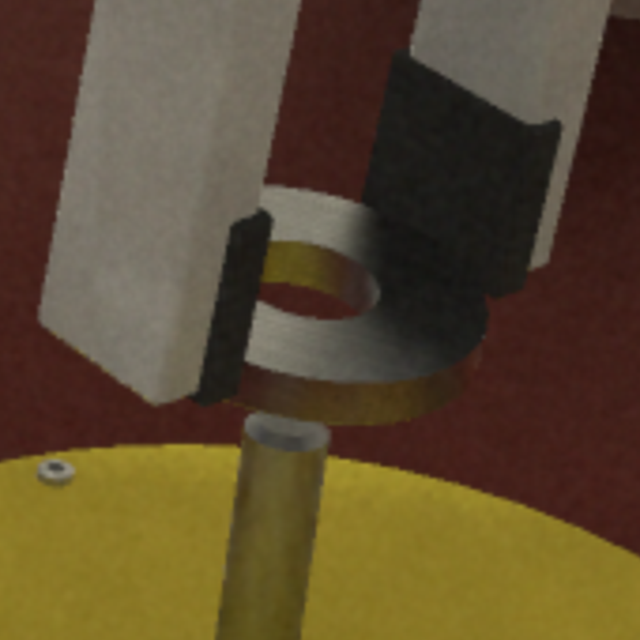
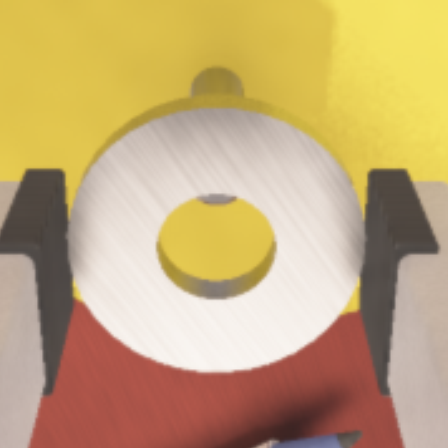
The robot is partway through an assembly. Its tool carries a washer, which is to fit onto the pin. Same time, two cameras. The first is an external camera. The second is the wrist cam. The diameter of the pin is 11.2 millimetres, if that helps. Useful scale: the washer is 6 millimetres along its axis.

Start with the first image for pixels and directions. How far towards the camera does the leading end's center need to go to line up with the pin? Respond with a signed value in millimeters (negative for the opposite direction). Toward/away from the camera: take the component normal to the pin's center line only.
1

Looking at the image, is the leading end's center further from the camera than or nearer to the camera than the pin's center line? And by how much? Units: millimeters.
Further, 1 mm

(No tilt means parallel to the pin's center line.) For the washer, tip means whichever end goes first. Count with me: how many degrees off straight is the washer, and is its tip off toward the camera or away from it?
4 degrees, away from the camera.

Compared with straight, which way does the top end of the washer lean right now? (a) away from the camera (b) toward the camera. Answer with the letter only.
b

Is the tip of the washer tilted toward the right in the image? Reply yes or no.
no

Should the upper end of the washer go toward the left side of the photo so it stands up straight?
Yes
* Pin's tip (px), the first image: (288, 420)
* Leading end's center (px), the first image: (296, 321)
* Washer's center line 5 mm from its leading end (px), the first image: (303, 288)
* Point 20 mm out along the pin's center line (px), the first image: (308, 280)
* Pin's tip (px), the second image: (216, 183)
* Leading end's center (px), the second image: (216, 230)
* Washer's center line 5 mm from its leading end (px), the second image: (216, 244)
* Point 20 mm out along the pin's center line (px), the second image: (216, 245)
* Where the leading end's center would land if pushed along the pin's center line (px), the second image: (216, 188)
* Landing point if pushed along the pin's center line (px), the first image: (282, 416)
